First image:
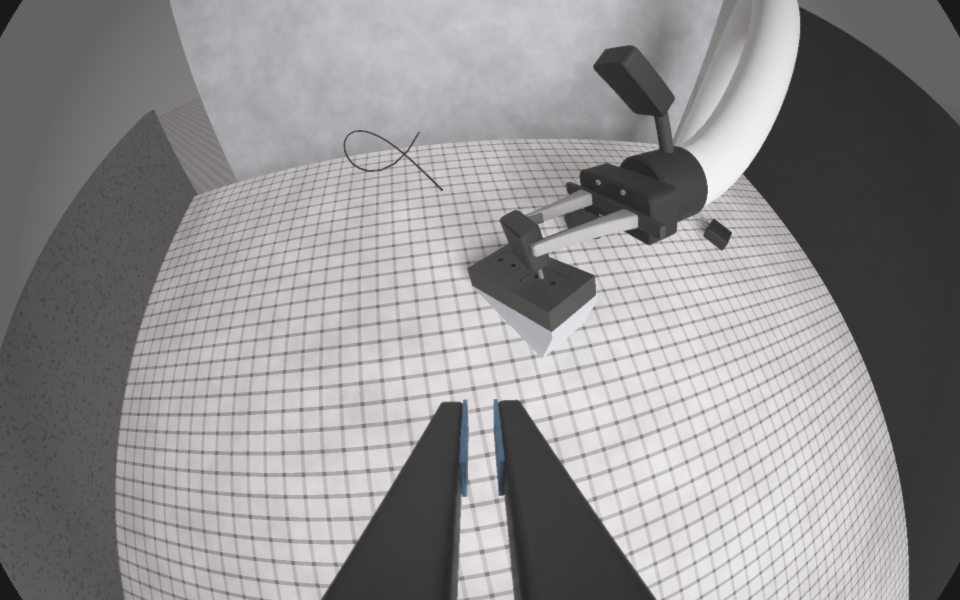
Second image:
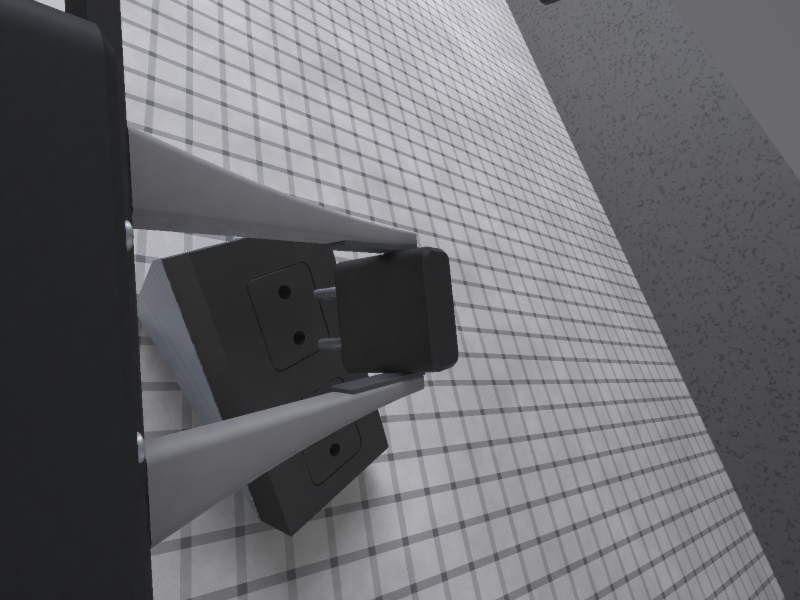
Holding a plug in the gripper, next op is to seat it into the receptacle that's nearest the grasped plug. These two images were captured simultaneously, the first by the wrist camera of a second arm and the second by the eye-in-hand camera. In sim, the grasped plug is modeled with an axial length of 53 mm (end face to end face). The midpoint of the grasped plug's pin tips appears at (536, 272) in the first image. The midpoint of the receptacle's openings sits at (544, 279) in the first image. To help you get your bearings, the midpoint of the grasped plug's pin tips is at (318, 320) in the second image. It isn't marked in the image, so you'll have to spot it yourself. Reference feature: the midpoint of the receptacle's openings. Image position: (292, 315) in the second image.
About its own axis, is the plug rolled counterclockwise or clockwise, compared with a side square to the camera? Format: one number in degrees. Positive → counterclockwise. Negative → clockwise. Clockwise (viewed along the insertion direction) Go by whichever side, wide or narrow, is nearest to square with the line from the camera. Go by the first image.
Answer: 17
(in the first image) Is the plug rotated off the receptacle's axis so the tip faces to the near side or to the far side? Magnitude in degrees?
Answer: Far side, 7 degrees
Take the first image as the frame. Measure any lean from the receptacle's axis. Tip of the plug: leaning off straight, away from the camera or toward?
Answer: Away
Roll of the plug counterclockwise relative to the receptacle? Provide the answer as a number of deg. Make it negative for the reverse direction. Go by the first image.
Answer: -17
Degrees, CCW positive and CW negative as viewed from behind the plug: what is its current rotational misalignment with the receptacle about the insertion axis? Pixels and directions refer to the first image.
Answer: -17°
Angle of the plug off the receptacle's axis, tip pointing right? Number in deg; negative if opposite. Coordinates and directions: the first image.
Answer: 8
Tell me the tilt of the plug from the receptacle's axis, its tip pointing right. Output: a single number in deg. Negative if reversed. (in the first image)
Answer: 8
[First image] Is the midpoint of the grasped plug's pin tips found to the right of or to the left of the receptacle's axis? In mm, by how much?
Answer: Left, 6.0 mm
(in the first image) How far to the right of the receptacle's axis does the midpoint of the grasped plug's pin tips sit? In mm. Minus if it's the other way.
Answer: -6.0
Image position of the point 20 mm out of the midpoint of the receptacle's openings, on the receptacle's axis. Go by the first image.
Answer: (541, 260)
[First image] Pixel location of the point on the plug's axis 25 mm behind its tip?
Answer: (528, 249)
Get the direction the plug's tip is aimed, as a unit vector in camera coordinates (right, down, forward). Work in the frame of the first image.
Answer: [0.36, 0.67, 0.64]
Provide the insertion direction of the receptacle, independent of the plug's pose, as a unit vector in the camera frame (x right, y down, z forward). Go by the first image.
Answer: [0.23, 0.78, 0.59]
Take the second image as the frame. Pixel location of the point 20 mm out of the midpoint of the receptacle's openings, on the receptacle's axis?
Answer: (325, 314)
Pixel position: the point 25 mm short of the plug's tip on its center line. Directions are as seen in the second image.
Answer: (371, 314)
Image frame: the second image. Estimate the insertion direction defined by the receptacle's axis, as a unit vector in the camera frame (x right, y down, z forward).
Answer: [-0.76, 0.04, 0.65]
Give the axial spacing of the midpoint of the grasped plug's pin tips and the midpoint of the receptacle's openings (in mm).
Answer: 8.9 mm
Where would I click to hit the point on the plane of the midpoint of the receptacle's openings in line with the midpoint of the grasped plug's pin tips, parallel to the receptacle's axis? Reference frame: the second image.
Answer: (304, 320)
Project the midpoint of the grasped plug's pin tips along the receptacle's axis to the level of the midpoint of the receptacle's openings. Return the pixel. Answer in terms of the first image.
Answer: (537, 280)
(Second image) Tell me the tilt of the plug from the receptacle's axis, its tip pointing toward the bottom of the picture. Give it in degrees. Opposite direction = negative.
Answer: 4
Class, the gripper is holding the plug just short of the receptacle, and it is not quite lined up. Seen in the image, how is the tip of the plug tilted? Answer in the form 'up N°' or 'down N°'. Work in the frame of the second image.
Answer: down 4°
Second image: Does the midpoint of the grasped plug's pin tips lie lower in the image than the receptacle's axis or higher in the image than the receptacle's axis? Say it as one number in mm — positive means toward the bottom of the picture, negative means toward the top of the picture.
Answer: 2.0
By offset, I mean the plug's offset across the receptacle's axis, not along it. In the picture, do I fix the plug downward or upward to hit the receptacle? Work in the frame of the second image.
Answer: Fix it upward in the picture.
